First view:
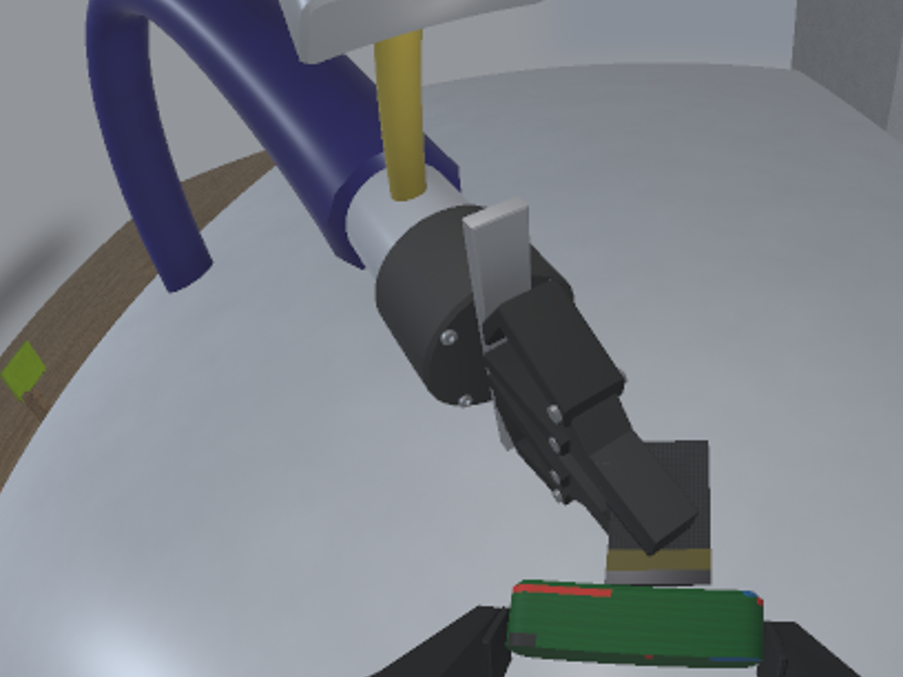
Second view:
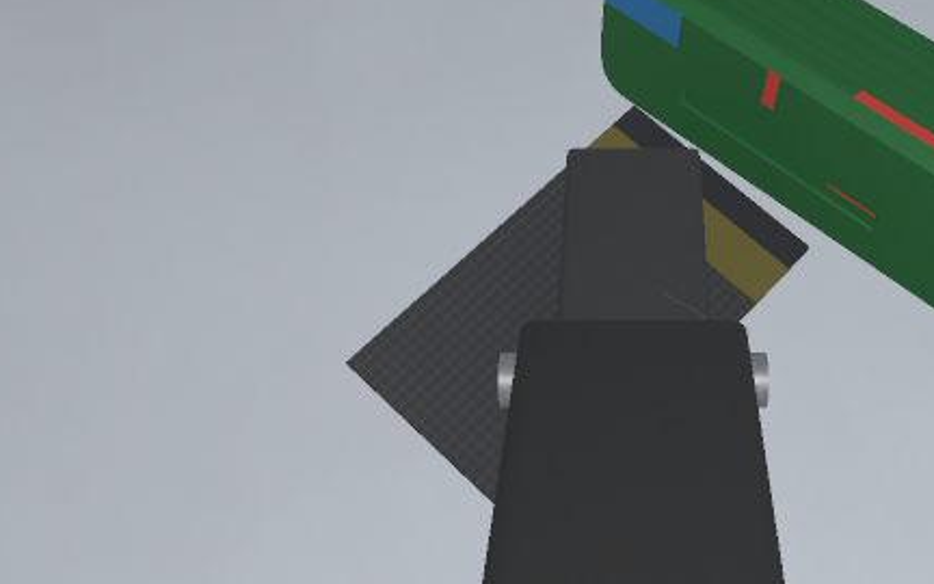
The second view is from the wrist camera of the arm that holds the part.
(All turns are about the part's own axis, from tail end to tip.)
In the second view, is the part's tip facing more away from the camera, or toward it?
away
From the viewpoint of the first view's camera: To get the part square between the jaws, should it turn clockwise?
yes
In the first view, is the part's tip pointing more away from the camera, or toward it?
toward
